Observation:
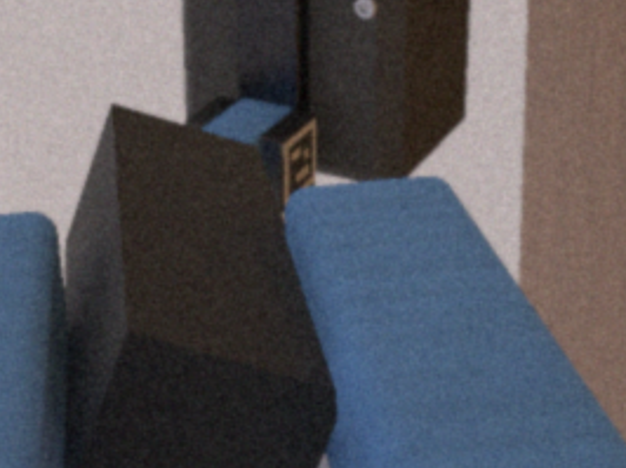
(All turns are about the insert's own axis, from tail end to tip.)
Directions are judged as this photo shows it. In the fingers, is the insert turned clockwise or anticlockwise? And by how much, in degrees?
clockwise, 23°
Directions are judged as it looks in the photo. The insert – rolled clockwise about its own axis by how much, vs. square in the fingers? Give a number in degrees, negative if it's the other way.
+23
